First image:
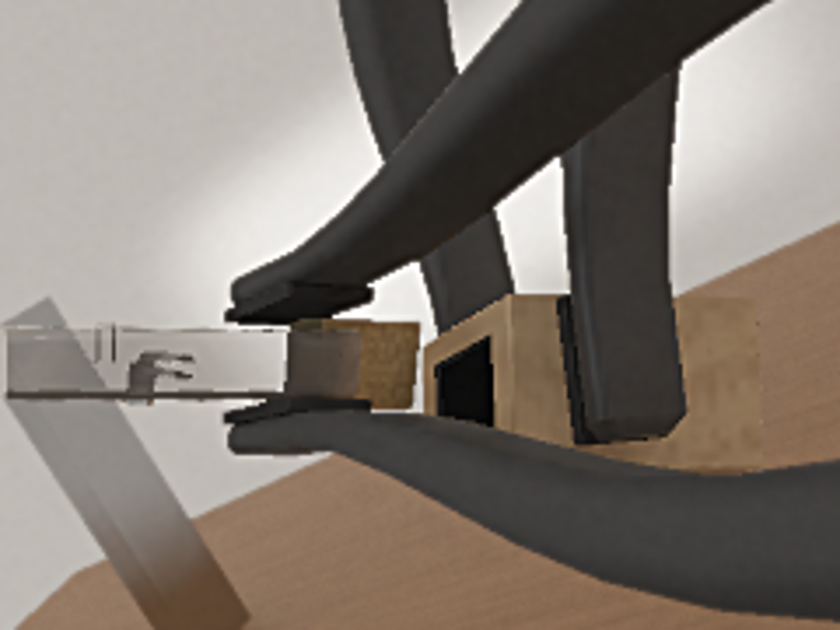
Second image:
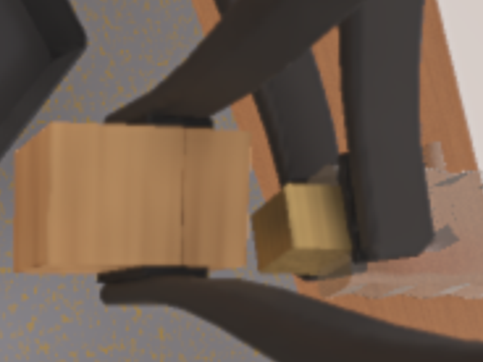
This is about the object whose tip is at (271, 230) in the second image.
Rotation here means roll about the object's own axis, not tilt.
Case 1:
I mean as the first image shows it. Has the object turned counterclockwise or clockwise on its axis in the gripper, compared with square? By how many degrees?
Clockwise, 10.1 degrees
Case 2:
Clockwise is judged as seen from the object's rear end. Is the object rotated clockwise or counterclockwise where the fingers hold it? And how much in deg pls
Clockwise, 10.1 degrees
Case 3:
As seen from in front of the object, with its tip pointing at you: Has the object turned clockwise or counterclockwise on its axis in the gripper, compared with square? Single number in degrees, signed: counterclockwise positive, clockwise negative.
10.1
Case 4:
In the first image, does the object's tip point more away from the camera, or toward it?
Away
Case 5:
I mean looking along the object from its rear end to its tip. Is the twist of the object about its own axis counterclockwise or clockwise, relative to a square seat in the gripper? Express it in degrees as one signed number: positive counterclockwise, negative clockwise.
-10.1
